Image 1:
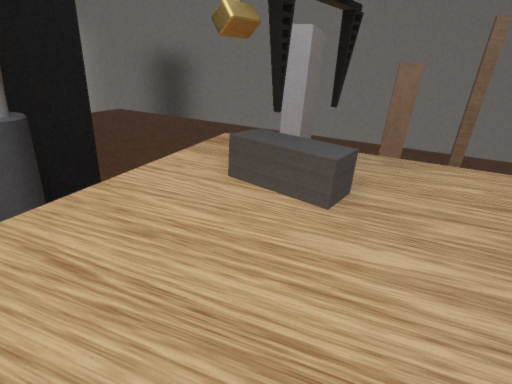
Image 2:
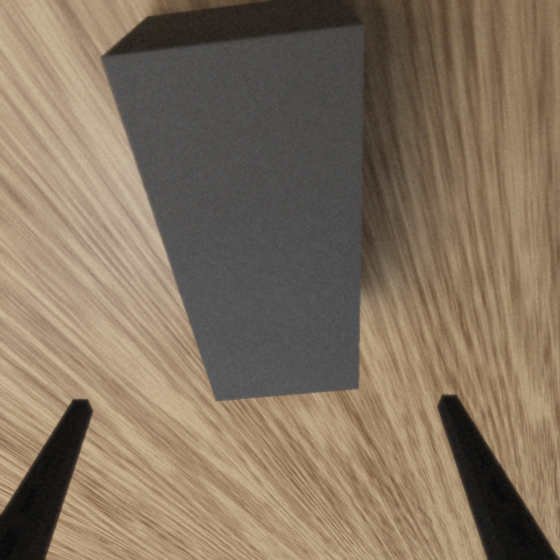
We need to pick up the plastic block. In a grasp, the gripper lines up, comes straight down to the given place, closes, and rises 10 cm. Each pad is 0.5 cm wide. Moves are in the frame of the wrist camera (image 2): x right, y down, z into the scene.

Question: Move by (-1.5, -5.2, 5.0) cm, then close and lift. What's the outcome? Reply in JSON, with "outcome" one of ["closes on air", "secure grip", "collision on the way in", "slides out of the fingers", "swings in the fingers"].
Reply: {"outcome": "secure grip"}

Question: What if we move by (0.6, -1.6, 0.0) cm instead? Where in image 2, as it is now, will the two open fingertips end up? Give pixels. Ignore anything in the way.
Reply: (114, 344) and (462, 341)

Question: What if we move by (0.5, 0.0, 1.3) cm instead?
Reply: (126, 392) and (439, 388)
